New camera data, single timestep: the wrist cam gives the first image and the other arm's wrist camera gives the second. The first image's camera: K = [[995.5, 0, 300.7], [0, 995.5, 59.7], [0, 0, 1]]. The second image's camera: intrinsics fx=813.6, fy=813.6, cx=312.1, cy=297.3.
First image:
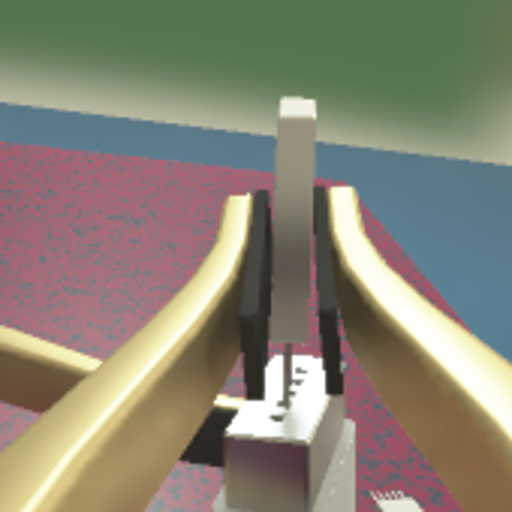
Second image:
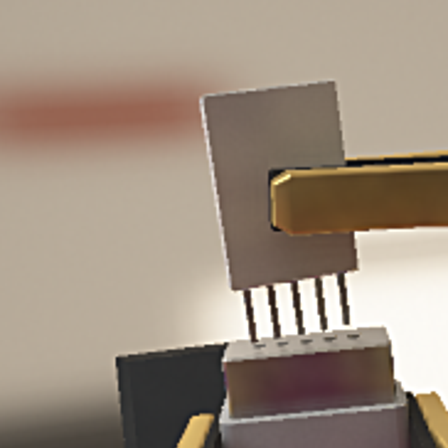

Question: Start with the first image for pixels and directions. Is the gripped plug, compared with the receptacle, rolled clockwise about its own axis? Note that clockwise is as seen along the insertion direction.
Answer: No
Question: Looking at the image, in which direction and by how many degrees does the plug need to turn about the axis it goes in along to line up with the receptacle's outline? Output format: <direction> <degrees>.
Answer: clockwise 13
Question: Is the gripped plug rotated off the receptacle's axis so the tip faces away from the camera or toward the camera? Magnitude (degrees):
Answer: 1 degree toward
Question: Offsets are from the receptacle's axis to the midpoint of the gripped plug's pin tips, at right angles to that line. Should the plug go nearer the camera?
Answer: Yes
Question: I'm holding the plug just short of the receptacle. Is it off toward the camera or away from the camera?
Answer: It's off away from the camera.
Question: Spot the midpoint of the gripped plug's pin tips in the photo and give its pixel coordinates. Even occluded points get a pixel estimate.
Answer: (287, 380)
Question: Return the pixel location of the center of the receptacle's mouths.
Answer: (289, 393)
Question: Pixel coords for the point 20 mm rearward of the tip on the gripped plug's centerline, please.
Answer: (292, 226)
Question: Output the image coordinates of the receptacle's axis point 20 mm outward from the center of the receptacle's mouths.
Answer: (289, 238)
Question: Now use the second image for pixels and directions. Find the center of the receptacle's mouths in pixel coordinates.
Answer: (306, 341)
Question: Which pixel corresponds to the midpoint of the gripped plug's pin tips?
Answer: (301, 333)
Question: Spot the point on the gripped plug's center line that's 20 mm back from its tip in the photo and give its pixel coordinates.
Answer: (282, 197)
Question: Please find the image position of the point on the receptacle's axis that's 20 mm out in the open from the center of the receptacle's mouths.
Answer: (291, 205)
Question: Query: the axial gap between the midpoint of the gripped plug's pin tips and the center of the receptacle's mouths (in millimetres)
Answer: 1.3
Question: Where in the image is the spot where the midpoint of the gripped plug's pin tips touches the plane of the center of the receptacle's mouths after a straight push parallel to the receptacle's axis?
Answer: (302, 342)
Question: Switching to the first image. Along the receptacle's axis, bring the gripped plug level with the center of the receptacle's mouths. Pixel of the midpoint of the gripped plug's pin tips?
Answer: (287, 390)
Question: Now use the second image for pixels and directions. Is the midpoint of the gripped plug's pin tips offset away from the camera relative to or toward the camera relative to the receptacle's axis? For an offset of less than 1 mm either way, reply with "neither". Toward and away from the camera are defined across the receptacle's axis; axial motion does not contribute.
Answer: neither
